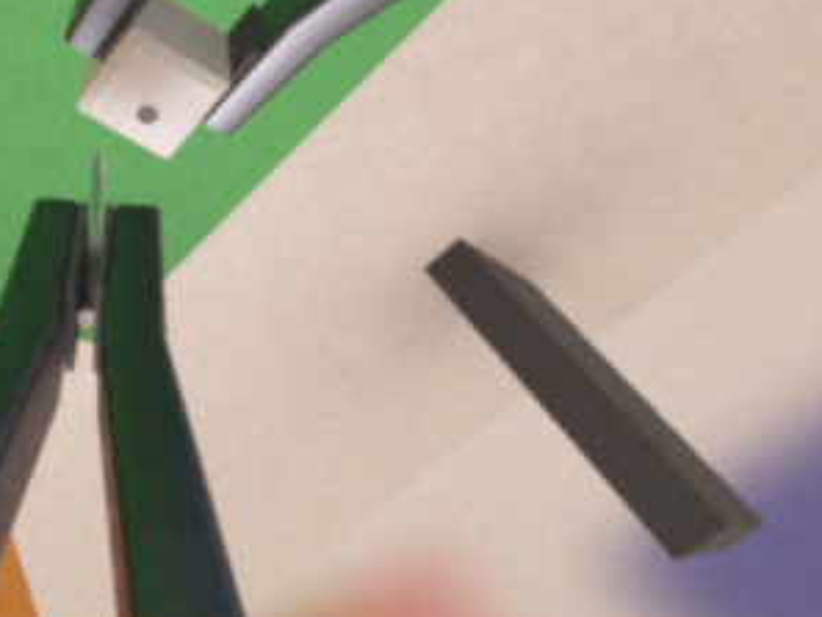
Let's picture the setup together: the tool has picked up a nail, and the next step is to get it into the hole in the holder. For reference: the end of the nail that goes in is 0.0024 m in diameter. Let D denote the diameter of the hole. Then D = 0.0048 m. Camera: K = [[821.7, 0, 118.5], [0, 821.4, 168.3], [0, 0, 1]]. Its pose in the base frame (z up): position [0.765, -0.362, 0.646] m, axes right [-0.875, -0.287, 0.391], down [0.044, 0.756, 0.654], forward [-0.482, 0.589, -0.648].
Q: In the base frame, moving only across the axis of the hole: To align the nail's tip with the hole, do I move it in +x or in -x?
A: -x

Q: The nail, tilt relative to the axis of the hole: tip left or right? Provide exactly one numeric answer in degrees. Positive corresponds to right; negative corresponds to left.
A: -4

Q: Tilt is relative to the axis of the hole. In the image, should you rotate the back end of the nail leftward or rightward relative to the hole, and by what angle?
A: Leftward, 4°

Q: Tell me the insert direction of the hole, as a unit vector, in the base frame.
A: [-0.48, 0.00, -0.88]

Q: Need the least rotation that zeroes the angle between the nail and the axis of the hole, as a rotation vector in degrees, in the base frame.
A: [10, 6, -6]

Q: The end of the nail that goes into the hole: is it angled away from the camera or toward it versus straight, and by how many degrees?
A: Toward the camera, 13°

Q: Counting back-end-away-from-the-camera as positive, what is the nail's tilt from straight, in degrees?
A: 13 degrees

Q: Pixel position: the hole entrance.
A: (147, 115)

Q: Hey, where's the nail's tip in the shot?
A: (99, 151)

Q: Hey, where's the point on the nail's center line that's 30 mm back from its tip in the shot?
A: (92, 277)

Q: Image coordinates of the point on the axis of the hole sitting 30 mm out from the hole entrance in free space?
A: (139, 204)

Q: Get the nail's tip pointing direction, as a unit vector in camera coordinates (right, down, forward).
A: [0.03, -0.76, 0.65]

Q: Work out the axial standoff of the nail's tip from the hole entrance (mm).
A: 12 mm

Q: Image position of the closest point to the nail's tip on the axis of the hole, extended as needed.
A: (144, 148)

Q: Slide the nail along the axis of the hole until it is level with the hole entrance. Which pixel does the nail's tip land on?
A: (104, 117)
